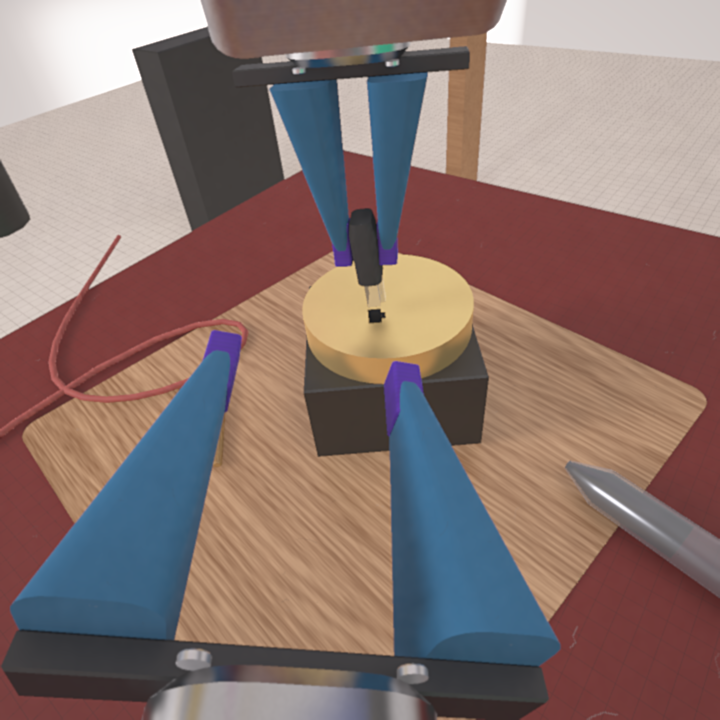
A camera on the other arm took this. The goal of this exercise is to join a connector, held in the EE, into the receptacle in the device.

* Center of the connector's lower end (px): (375, 300)
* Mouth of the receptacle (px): (374, 315)
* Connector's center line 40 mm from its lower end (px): (363, 231)
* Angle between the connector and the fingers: 7 deg
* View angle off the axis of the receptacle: 52 deg
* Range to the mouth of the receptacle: 27.6 cm
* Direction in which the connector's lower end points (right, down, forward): [0.15, 0.72, 0.68]
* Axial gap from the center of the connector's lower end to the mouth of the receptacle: 7.7 mm
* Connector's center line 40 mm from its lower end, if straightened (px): (369, 230)
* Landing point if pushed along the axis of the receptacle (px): (376, 312)
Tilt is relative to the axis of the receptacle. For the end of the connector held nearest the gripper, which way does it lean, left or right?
left
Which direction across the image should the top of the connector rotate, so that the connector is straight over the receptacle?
Right
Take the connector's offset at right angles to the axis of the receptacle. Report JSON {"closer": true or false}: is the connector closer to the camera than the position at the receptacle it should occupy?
{"closer": false}
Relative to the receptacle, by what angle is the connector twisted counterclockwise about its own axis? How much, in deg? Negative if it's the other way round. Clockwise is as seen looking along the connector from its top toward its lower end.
-7
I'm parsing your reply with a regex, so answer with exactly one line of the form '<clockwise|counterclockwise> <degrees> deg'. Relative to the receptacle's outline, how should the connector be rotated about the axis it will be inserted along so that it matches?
counterclockwise 7 deg
